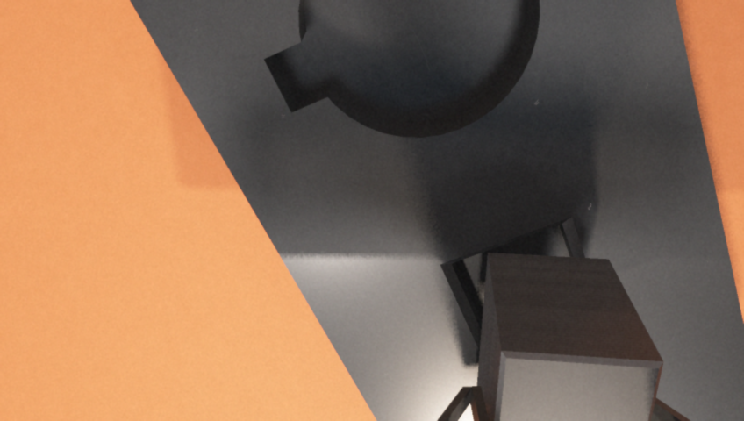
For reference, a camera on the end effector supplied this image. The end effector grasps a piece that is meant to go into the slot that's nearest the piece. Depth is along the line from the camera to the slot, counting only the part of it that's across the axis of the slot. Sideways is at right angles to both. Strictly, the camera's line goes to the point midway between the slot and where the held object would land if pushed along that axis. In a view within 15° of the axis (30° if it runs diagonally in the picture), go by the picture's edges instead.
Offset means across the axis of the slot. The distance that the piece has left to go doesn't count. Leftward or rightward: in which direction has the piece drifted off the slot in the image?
Leftward
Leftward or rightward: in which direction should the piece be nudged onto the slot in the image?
Rightward
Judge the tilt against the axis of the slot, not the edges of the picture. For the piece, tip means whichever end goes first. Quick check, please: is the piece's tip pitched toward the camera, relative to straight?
No
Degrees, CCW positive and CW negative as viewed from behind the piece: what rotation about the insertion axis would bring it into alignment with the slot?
23.7°
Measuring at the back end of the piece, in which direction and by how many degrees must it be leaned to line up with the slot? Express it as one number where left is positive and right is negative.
-3.7°
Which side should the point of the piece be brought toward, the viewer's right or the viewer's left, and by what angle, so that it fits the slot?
The viewer's left, 3.7°
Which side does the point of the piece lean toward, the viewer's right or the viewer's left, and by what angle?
The viewer's right, 3.7°
